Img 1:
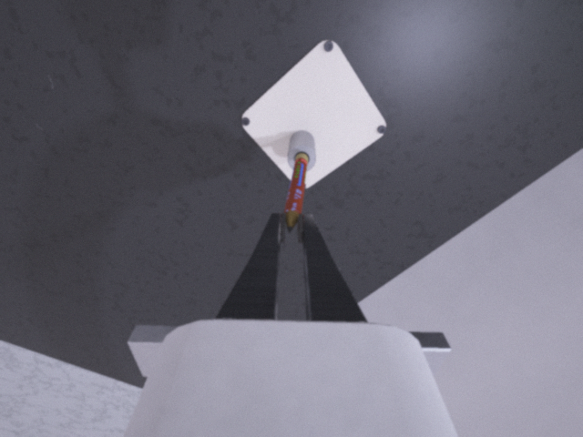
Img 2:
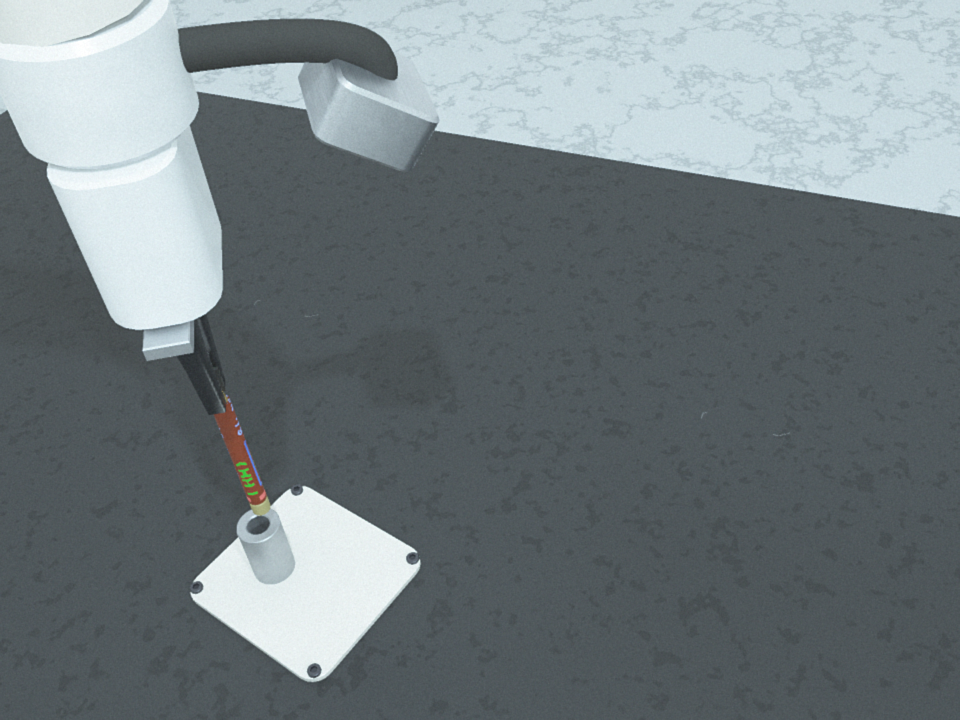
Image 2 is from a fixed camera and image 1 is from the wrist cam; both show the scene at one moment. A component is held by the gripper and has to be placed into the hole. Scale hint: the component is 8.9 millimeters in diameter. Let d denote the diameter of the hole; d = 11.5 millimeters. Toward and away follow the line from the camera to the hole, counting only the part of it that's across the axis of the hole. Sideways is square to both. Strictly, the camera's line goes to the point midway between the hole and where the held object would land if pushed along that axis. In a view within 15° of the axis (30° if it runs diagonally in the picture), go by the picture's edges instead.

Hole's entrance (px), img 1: (301, 159)
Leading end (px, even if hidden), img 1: (301, 158)
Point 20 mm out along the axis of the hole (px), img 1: (301, 170)
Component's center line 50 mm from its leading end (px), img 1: (295, 193)
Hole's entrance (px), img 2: (257, 524)
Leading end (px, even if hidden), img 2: (262, 509)
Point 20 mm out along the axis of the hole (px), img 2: (248, 499)
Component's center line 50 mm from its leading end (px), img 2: (234, 438)
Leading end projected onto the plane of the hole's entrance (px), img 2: (267, 522)
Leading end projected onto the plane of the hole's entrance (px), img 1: (302, 153)
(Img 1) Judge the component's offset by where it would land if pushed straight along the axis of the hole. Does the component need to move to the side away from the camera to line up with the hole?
Yes
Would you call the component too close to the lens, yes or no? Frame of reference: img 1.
Yes
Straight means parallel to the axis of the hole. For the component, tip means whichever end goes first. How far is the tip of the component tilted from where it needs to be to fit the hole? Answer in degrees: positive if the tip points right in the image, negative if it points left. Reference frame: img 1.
+3°
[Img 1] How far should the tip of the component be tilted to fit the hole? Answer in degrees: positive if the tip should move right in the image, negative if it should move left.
-3°
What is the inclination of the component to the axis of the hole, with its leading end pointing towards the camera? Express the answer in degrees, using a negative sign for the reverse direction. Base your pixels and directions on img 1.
1
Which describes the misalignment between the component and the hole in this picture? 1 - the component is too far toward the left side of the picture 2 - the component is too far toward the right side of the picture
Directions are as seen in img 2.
2
